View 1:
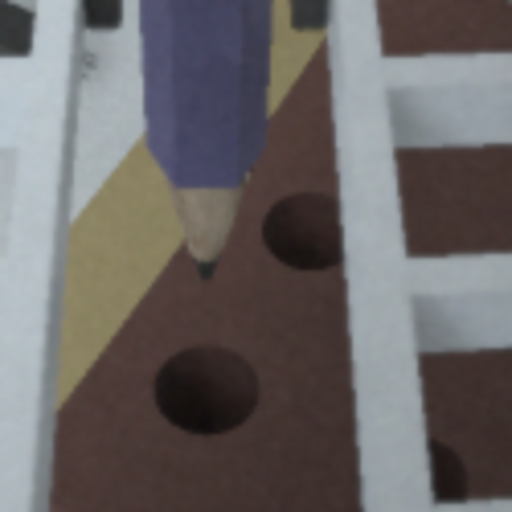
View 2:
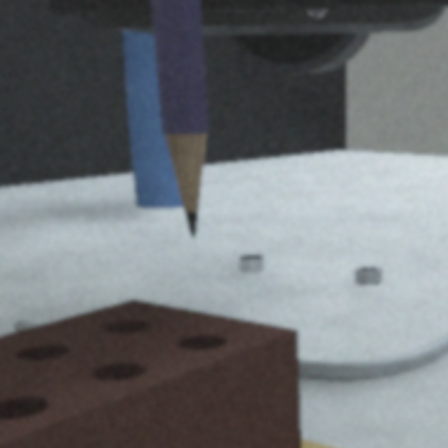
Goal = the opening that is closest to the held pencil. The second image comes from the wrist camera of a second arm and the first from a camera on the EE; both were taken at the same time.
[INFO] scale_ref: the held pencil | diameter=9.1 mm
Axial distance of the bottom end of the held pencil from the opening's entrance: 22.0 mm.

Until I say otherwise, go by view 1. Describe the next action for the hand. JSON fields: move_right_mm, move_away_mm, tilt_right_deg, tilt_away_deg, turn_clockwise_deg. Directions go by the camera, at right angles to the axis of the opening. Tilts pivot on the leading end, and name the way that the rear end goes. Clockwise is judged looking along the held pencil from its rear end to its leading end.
{"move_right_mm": 0.1, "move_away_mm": -0.2, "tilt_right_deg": 0, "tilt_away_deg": 0, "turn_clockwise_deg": 0}
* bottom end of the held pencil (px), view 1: (206, 277)
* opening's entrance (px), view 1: (206, 389)
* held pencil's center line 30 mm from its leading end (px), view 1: (206, 59)
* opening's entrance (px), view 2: (201, 342)
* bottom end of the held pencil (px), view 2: (193, 236)
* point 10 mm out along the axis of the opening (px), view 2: (197, 295)
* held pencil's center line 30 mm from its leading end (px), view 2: (181, 74)
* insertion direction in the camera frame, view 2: [0.01, 0.93, 0.36]
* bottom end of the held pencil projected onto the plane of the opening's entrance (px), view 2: (201, 342)
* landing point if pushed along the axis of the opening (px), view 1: (206, 387)
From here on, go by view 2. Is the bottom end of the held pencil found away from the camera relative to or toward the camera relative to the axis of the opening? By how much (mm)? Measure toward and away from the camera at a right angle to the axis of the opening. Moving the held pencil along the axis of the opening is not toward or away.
toward, 0.2 mm
